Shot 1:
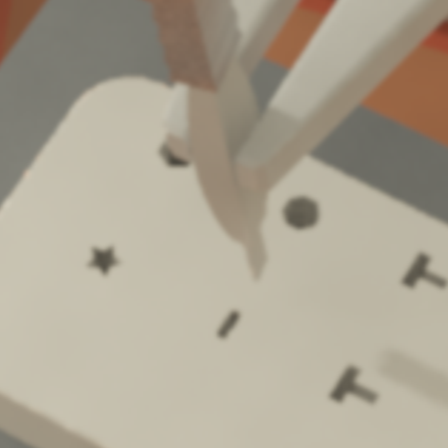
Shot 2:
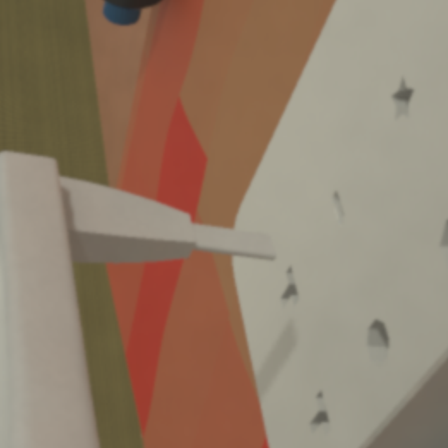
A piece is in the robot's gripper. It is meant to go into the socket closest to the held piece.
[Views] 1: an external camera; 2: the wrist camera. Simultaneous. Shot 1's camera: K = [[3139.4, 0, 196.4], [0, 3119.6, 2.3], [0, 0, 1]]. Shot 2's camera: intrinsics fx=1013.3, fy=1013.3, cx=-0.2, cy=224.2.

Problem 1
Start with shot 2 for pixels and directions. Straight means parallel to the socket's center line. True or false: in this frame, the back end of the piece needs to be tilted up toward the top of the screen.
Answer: False
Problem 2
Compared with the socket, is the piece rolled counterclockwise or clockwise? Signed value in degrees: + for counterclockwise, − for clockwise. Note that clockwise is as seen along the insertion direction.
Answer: 10
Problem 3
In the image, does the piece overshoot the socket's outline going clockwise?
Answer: No.
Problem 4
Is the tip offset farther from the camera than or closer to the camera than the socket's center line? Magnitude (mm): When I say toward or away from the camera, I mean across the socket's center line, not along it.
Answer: Closer, 1.6 mm
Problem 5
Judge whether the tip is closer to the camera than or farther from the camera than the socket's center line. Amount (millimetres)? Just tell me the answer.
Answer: Closer, 1.6 mm
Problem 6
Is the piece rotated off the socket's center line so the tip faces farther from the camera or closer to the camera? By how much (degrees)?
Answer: Farther, 4°
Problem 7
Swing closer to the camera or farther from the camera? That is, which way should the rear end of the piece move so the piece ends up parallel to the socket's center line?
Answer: Farther
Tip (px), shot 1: (260, 268)
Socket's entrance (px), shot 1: (229, 323)
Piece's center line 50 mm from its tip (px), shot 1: (206, 58)
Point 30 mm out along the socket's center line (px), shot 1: (225, 213)
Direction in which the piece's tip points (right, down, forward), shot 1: [0.14, 0.56, 0.82]
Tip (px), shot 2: (271, 247)
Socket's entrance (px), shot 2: (338, 208)
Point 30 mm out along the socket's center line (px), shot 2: (99, 199)
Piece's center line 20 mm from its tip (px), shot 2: (113, 225)
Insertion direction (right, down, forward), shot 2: [0.99, 0.04, 0.10]
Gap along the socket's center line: 8.9 mm
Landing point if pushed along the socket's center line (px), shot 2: (342, 249)
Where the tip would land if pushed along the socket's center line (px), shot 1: (260, 300)
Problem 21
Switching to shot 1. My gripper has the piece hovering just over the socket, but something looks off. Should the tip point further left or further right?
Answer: Further left.
